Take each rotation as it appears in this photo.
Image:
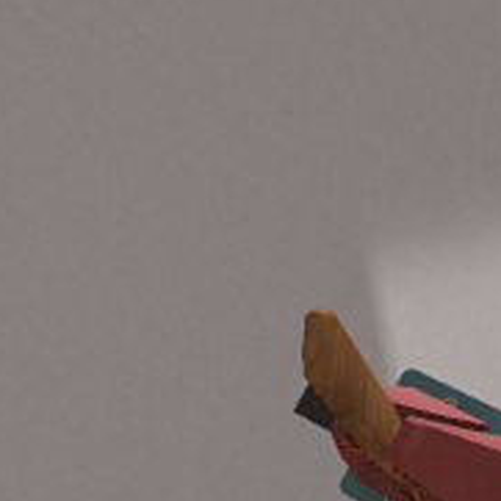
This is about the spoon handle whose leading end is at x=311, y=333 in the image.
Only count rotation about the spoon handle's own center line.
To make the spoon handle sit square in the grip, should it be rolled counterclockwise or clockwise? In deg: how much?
clockwise, 28 degrees

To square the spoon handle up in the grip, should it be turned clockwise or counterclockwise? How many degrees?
clockwise, 28 degrees

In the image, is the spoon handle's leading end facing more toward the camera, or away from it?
toward
